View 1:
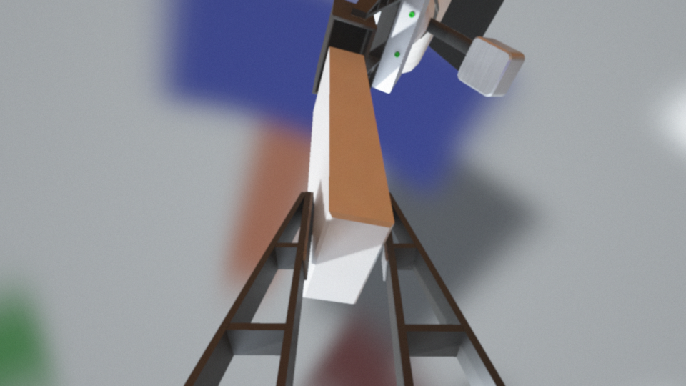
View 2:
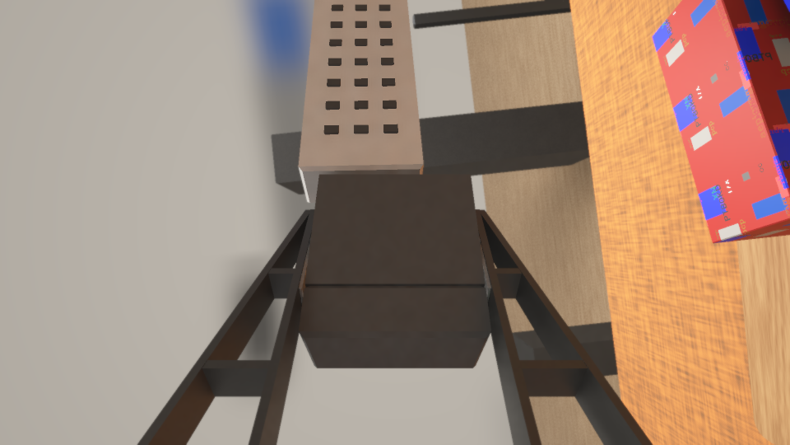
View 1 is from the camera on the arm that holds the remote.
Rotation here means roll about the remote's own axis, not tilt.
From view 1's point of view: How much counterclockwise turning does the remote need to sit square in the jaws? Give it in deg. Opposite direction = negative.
+15
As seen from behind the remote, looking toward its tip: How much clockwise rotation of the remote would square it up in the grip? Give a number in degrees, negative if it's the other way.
-15
